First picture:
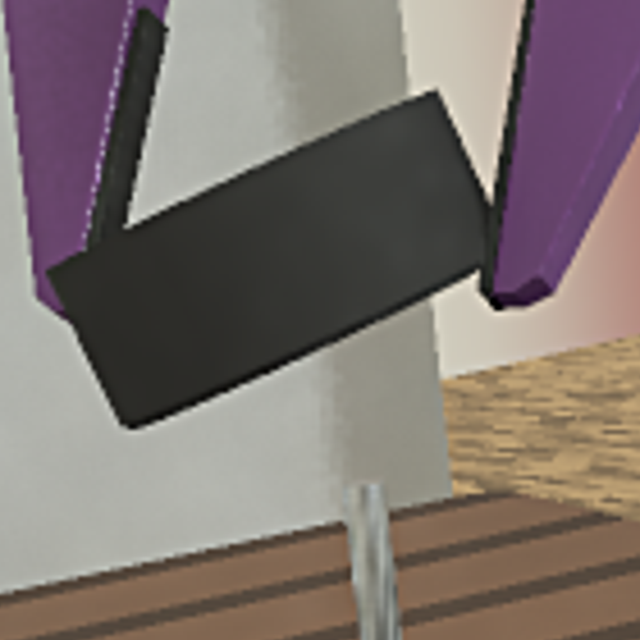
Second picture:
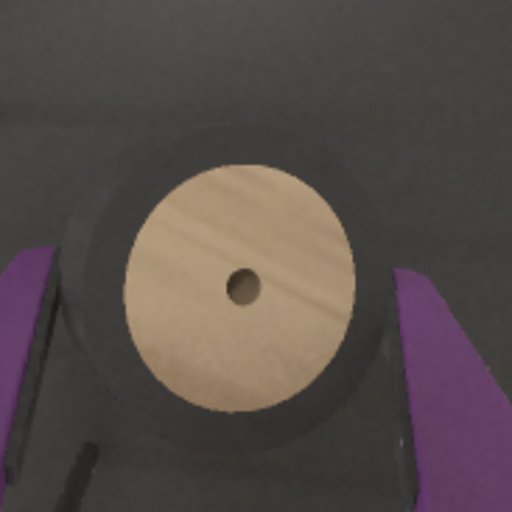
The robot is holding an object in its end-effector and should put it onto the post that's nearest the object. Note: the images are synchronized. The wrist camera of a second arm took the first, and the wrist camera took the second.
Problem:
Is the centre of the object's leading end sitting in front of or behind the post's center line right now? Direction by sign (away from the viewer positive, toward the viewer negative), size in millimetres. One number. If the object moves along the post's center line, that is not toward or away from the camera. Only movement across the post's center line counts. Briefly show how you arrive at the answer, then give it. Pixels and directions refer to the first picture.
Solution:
Leading end at x=318, y=341, post at x=363, y=482
Gap along the axis ≈ 14.0 mm
Pushed straight on, it lands at x=336, y=490
Its miss has a component of 5.6 px toward the viewer
Scale that way ≈ 2.06 px/mm
Offset = 5.6 / 2.06 = 2.7 mm
Answer: -2.7
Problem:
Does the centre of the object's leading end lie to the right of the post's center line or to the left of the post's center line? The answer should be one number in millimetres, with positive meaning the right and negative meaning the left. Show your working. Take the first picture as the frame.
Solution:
Leading end at x=318, y=341, post at x=363, y=482
Gap along the axis ≈ 14.0 mm
Pushed straight on, it lands at x=336, y=490
Its miss has a component of 27.6 px to the left
Scale that way ≈ 10.74 px/mm
Offset = 27.6 / 10.74 = 2.6 mm
Answer: -2.6
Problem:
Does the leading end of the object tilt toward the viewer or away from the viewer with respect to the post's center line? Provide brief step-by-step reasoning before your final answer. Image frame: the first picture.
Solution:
If it were straight, the object would be seen about 82° from end-on
It's seen about 88° from end-on
Its rear end leans 88 - 82 = 6° away from the viewer, so its leading end points toward the viewer
Answer: toward
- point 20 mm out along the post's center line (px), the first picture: x=338, y=270
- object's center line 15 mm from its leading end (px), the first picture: x=247, y=191
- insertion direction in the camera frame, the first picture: [0.10, 0.97, 0.22]
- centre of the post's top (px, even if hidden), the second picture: x=198, y=277
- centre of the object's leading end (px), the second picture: x=203, y=270
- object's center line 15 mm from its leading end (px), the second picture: x=240, y=285
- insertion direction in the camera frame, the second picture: [0.02, 0.01, 1.00]
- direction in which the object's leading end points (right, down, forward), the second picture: [-0.31, 0.06, 0.95]
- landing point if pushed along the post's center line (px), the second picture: x=205, y=253
